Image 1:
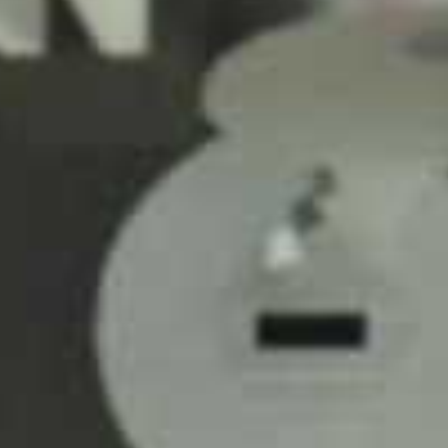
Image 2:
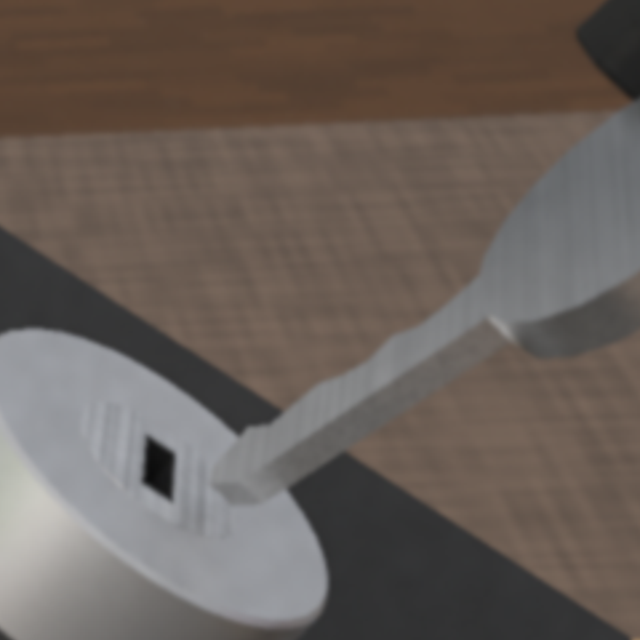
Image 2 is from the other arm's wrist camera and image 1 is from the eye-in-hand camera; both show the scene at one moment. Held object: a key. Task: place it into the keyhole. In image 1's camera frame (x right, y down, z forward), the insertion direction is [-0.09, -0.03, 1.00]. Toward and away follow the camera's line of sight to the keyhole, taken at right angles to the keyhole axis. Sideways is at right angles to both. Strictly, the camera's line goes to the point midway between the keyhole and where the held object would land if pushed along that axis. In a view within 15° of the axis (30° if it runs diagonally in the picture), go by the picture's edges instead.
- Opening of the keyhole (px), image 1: (312, 331)
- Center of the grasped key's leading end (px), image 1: (312, 266)
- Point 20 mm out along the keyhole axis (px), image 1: (326, 308)
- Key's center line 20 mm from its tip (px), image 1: (366, 161)
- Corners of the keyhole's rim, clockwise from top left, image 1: (256, 311), (367, 311), (367, 350), (256, 350)
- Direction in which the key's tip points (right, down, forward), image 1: [-0.20, 0.19, 0.96]
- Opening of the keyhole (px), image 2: (158, 468)
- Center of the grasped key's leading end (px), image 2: (221, 486)
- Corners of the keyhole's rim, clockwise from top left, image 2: (145, 433), (175, 453), (172, 504), (141, 483)
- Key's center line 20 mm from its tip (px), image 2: (457, 329)
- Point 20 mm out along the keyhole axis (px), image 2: (339, 253)
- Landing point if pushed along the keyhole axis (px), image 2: (209, 501)
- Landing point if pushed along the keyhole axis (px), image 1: (311, 268)
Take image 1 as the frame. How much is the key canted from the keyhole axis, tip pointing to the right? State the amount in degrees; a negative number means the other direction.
-7
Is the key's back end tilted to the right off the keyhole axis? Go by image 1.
Yes
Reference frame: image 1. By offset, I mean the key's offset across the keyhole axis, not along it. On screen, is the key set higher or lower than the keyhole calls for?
higher
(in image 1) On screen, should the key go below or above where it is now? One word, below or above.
below
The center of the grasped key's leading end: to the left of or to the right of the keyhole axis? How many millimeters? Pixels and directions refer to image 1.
0 mm
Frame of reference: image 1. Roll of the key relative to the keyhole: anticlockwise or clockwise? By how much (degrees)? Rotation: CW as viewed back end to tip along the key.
0°
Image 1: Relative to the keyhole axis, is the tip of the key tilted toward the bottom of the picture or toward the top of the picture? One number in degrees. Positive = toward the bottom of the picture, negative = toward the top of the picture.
12
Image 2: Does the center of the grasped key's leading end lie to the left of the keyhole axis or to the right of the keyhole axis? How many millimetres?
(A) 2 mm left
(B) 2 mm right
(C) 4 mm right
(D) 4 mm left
C
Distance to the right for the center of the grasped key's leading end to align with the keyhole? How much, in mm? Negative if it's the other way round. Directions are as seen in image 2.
-4
